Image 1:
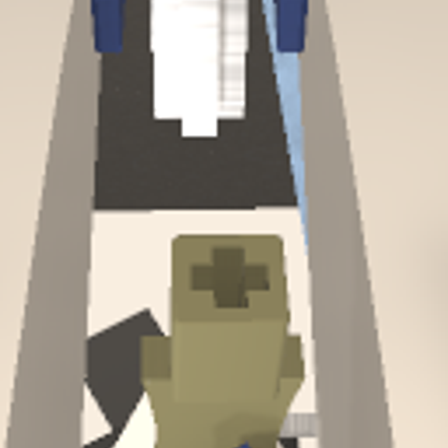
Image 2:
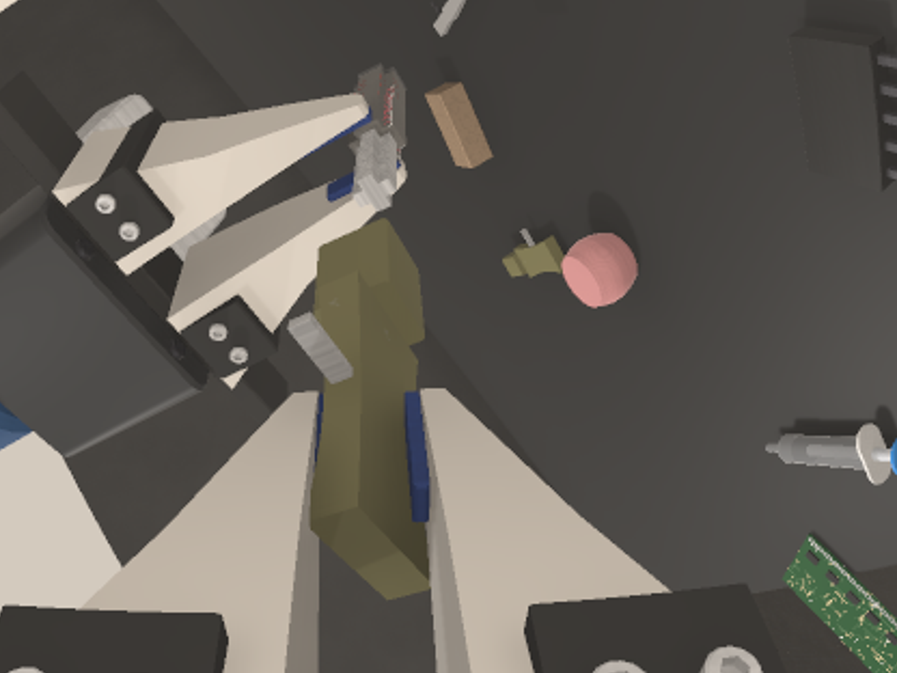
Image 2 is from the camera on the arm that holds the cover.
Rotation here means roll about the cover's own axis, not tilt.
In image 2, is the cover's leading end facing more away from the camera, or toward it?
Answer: Away
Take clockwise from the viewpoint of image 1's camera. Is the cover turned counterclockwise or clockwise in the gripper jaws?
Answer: Clockwise
